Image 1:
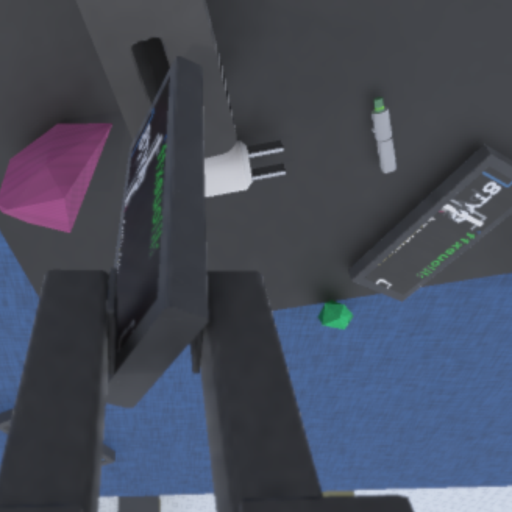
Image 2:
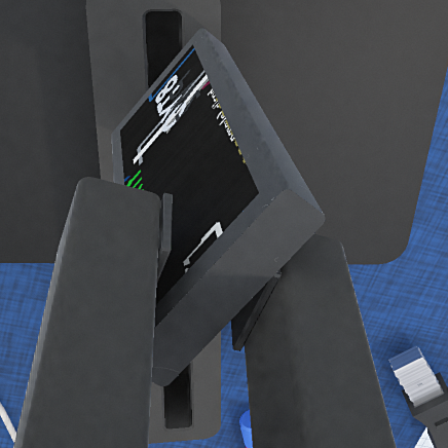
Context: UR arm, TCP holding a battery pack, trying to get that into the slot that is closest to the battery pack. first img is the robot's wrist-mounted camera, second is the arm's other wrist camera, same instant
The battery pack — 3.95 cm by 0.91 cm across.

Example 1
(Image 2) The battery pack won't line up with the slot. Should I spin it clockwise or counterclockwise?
Spin it 41.3° counterclockwise.

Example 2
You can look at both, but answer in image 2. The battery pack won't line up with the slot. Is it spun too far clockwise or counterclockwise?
It's spun 41.3° too far clockwise.

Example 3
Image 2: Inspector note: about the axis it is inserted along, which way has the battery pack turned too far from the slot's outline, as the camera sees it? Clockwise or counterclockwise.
clockwise

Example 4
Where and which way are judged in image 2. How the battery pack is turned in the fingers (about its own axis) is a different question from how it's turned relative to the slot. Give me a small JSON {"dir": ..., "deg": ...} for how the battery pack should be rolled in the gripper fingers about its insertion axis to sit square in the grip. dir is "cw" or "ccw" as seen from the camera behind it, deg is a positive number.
{"dir": "ccw", "deg": 22.1}

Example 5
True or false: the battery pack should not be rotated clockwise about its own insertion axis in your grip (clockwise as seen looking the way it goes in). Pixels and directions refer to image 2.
True

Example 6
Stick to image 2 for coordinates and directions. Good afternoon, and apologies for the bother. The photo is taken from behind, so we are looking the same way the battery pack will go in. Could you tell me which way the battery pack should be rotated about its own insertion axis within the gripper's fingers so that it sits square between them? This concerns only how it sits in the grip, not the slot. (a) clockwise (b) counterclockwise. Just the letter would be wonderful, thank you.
b

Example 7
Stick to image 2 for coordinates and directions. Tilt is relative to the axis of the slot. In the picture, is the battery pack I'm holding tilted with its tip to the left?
Yes

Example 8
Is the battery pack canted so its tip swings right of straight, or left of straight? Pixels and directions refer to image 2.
Left

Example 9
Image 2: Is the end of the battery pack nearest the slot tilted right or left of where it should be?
left
